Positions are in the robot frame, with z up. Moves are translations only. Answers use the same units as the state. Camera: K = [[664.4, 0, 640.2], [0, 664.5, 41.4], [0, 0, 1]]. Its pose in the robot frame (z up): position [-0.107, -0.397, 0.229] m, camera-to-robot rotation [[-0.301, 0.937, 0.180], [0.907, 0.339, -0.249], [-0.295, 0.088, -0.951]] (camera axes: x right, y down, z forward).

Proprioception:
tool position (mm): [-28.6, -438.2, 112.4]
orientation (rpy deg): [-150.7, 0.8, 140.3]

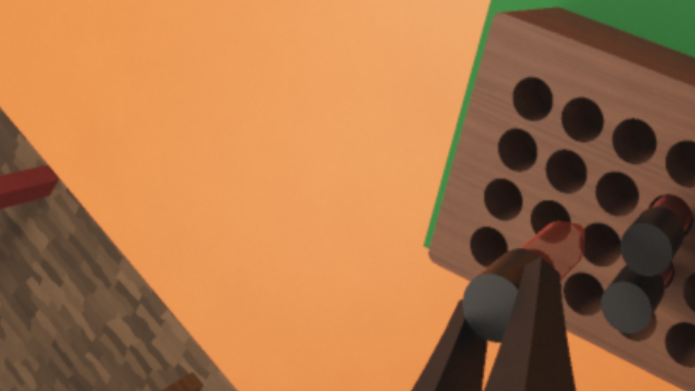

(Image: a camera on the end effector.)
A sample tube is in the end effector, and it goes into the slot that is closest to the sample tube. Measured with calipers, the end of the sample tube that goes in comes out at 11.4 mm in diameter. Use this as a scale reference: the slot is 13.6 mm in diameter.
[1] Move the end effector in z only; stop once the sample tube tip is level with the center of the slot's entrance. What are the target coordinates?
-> [-28.6, -438.2, 84.7]
